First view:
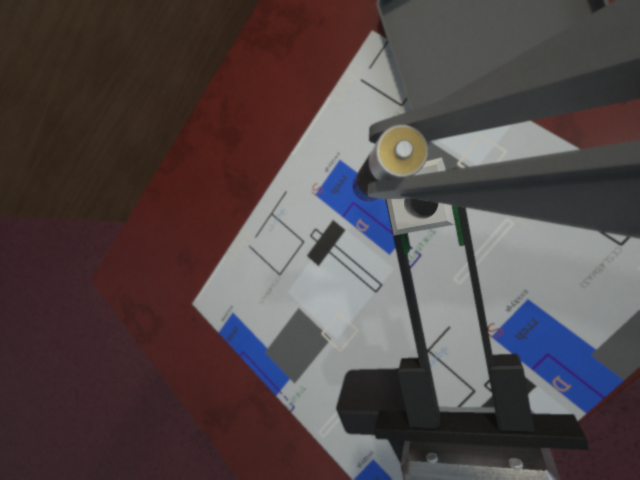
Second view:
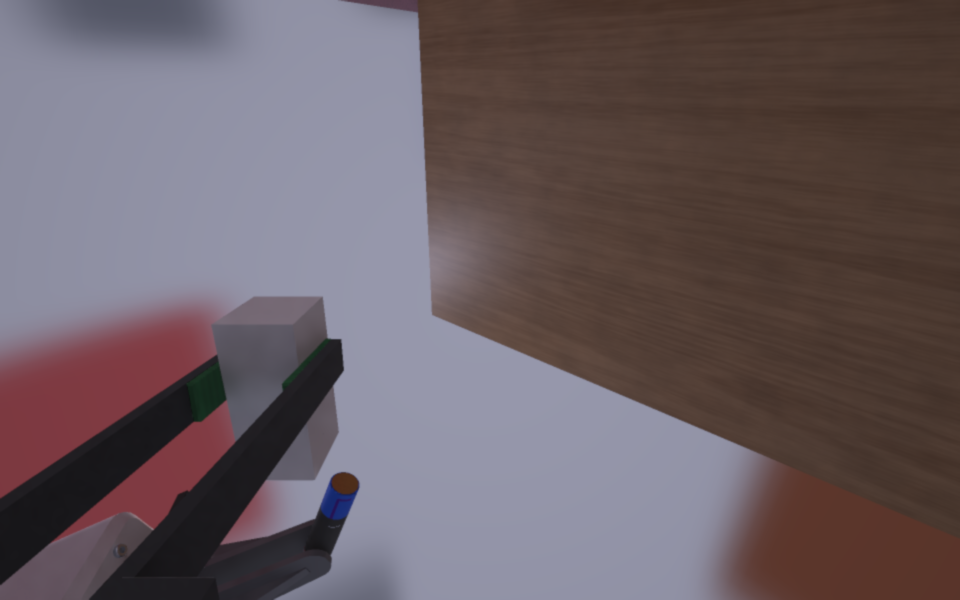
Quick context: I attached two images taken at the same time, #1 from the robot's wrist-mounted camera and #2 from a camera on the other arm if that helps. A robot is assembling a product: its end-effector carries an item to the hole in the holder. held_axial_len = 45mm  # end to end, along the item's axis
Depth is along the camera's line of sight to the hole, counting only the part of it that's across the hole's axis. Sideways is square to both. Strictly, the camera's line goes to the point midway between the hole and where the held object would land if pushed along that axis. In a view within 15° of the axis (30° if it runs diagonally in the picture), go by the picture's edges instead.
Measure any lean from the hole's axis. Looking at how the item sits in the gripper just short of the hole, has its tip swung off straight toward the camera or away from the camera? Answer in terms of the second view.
Its tip has swung 13° toward the camera.
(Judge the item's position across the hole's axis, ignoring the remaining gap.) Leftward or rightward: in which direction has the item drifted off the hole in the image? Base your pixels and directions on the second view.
Rightward
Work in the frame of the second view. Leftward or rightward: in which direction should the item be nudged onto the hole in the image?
Leftward
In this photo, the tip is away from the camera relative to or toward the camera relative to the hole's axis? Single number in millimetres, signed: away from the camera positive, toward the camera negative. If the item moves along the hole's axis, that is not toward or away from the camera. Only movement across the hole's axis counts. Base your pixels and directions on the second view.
2.7
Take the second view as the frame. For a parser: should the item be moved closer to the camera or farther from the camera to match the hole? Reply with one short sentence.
It should be moved closer to the camera.
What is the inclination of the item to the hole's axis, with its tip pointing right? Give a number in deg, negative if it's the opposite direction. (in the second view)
20
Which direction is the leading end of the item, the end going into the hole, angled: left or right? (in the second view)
right
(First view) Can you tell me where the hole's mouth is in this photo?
x=420, y=203
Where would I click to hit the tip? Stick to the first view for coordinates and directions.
x=368, y=185
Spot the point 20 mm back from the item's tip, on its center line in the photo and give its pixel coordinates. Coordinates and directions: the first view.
x=379, y=173
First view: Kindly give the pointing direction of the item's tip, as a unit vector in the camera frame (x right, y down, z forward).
[-0.02, 0.00, 1.00]
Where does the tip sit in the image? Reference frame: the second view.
x=345, y=483
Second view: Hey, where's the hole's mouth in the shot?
x=289, y=463
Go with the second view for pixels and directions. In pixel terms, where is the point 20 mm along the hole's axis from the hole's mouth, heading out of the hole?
x=297, y=512
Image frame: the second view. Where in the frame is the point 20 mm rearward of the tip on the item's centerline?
x=329, y=521
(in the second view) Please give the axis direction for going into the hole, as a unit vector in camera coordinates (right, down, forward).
[0.00, -0.95, -0.32]
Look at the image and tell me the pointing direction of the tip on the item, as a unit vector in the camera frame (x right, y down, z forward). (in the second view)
[0.39, -0.85, -0.34]
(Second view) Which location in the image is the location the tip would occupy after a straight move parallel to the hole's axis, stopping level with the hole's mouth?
x=340, y=445
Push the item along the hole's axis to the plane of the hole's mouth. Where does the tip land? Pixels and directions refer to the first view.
x=377, y=186
